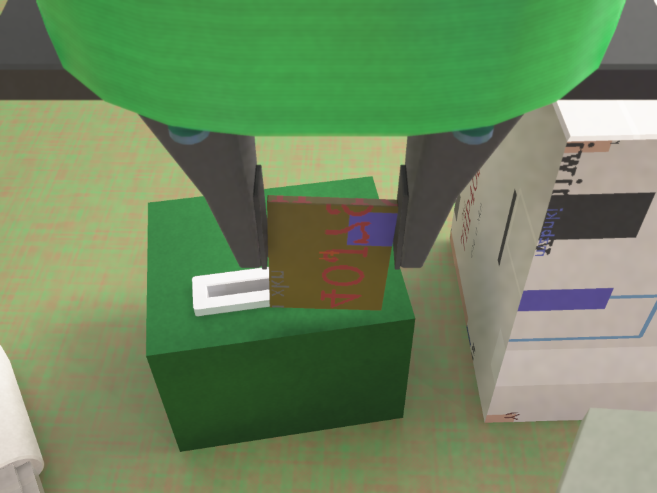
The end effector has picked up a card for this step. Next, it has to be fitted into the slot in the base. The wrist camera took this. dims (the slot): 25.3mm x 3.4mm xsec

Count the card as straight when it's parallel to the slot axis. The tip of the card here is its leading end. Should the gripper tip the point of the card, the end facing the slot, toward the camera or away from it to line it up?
Toward the camera

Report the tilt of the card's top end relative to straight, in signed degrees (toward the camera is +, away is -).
+2°

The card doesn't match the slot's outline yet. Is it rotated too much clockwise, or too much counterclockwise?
It's rotated too much clockwise.

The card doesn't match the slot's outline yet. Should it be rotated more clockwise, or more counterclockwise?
It should be rotated more counterclockwise.

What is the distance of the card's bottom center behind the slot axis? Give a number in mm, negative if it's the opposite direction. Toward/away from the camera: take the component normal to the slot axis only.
-9.1

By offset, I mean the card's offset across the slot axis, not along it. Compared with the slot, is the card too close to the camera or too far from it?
Too close

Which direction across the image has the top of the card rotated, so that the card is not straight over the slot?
Right

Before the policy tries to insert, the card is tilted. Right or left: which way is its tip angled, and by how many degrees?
Left, 3 degrees

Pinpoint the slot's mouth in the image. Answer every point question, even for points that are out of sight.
(263, 283)

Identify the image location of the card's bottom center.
(325, 305)

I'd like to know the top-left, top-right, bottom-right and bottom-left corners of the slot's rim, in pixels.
(206, 285), (317, 271), (319, 282), (207, 297)

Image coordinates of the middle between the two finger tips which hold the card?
(330, 254)

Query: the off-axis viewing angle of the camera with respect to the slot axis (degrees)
40°

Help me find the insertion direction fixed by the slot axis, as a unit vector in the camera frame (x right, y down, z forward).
[0.01, 0.68, 0.74]

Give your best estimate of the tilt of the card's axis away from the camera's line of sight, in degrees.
37°

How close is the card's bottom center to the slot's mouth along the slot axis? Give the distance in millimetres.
1.9 mm

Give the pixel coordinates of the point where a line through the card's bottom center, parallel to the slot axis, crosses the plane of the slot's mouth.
(325, 311)
